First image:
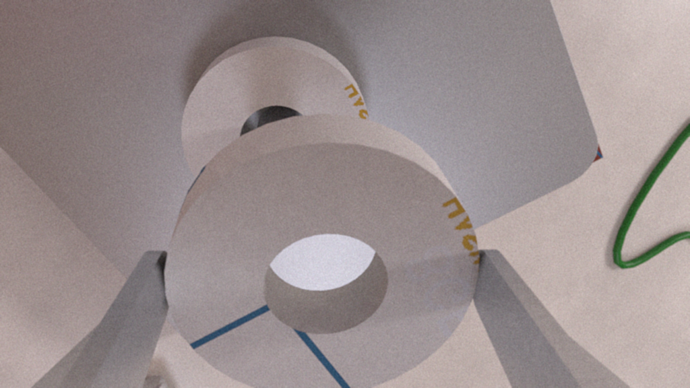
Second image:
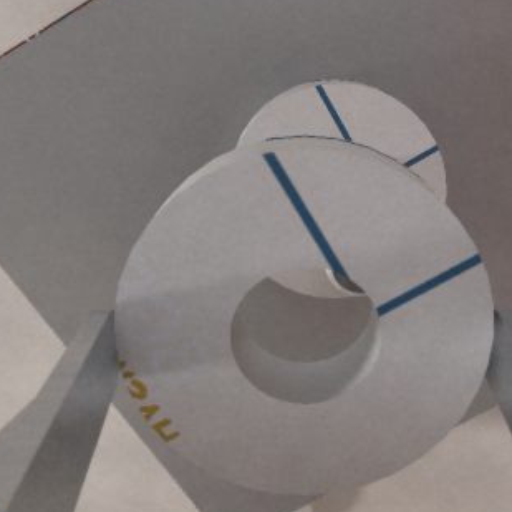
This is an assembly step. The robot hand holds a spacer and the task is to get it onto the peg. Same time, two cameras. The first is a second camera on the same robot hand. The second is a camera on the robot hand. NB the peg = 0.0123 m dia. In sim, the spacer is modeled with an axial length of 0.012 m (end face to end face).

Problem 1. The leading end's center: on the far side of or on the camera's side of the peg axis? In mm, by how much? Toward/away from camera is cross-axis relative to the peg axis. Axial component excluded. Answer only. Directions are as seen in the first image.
2.6 mm to the camera's side
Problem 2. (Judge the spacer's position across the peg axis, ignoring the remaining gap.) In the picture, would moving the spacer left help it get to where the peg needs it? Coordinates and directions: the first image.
Yes
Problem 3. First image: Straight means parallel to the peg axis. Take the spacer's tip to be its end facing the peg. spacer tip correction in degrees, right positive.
2.1
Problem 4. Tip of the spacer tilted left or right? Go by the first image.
Left
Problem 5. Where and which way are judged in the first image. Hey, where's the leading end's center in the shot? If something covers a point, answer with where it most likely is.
(321, 246)
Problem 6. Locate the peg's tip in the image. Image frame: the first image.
(269, 228)
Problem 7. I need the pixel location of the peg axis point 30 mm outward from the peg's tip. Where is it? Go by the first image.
(260, 333)
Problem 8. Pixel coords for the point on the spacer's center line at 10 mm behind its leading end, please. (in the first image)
(325, 279)
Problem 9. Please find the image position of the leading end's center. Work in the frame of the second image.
(305, 302)
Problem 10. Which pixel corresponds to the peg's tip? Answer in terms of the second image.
(362, 264)
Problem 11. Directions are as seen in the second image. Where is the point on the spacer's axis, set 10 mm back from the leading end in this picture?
(306, 331)
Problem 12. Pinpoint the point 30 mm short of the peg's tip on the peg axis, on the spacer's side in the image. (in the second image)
(392, 349)
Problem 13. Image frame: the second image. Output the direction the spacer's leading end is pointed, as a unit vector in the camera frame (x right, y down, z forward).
[-0.04, -0.31, 0.95]
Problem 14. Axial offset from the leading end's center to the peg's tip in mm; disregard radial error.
10.0 mm
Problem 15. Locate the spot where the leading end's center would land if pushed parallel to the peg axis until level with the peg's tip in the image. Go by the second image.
(302, 278)
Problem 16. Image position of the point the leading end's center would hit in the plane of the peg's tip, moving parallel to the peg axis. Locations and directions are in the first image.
(319, 218)
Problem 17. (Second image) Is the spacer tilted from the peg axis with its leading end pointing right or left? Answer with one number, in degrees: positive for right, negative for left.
1.9
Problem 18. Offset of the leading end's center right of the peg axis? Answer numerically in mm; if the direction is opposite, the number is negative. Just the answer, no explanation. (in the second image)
-10.1
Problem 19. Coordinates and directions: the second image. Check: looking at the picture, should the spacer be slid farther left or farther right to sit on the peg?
Farther right
